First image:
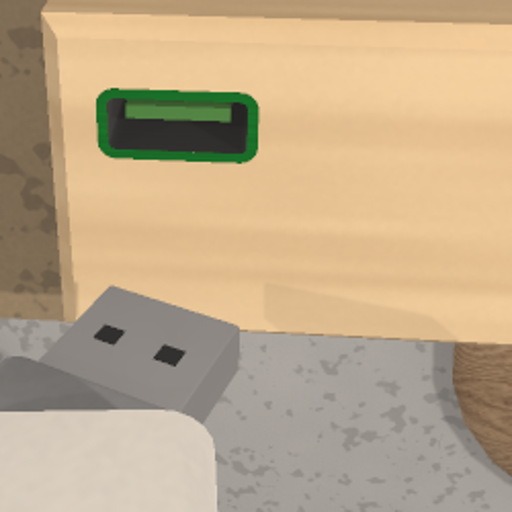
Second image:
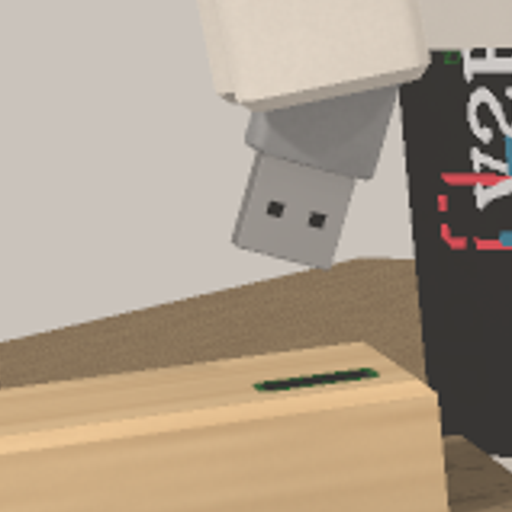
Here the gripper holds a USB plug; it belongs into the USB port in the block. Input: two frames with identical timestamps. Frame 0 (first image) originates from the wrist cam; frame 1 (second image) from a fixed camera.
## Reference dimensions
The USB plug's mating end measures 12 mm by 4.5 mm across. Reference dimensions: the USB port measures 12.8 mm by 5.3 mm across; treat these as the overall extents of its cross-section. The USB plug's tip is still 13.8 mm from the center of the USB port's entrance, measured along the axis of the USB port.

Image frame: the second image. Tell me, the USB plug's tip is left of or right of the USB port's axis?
Left
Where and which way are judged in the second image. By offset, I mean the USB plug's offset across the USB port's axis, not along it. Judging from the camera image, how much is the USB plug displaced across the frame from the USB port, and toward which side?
2.8 mm toward the left
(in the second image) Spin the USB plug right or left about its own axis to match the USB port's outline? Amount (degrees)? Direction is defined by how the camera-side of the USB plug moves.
0 degrees
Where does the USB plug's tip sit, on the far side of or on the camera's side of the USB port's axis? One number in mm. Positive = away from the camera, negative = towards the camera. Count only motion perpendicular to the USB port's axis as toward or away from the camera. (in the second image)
+10.7
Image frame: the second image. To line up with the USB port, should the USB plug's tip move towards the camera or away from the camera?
Towards
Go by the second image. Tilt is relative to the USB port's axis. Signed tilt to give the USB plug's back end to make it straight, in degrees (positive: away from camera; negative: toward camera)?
-2°
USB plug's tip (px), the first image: (173, 325)
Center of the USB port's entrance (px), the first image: (177, 126)
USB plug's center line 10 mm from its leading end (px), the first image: (110, 404)
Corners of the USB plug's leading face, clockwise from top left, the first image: (110, 282), (241, 324), (240, 369), (111, 326)
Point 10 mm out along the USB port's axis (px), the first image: (164, 185)
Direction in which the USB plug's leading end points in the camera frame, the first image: [0.45, -0.33, 0.83]
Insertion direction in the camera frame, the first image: [0.08, -0.40, 0.91]
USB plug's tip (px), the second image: (279, 256)
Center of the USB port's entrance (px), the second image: (316, 380)
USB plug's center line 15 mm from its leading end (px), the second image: (314, 139)
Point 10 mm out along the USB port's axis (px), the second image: (307, 297)
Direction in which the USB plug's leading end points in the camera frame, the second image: [-0.28, 0.96, 0.05]
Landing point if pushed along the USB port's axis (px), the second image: (291, 367)
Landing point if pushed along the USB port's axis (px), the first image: (188, 227)
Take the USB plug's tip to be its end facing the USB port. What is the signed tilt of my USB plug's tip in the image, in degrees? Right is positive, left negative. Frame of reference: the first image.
22°
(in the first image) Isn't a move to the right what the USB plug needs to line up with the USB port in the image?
No
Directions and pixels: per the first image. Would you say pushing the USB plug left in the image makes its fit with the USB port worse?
No
